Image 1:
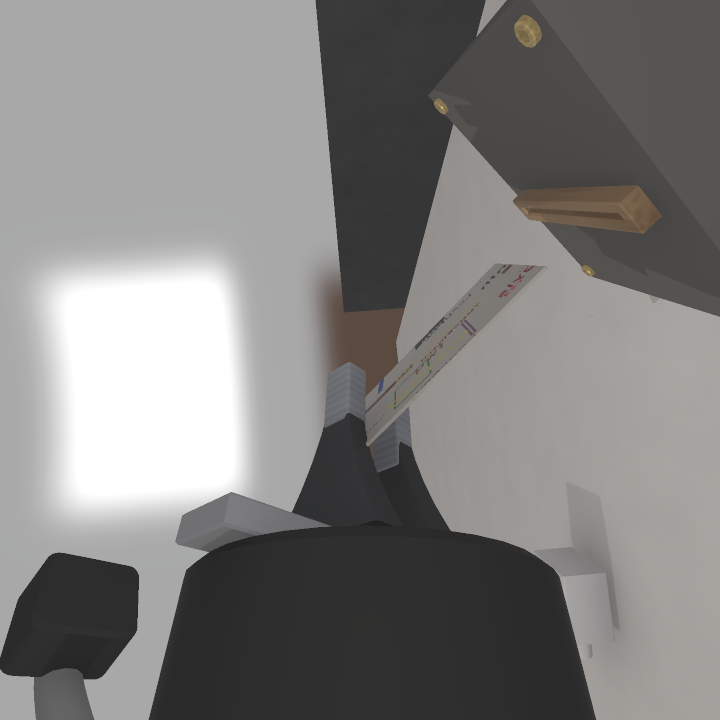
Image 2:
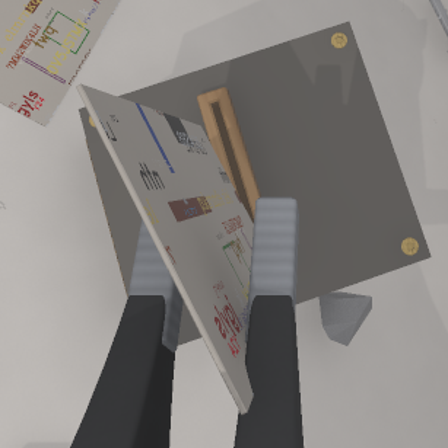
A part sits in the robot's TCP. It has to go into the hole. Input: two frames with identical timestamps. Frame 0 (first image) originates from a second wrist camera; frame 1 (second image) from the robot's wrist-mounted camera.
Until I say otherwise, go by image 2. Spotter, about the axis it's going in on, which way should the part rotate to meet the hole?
Clockwise

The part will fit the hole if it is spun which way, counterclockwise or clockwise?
clockwise

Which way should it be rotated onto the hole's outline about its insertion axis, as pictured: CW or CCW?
CW

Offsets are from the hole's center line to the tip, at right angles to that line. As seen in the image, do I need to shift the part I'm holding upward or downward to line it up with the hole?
upward

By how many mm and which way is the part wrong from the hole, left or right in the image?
4.8 mm right

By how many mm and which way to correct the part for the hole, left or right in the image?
4.8 mm left

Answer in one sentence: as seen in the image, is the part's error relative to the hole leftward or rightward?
Its error is rightward.

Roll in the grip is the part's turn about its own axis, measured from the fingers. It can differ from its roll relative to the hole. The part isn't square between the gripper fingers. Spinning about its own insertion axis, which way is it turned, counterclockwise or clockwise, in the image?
counterclockwise

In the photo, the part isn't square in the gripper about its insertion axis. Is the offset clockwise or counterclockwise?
Counterclockwise

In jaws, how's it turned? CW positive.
-29.7°
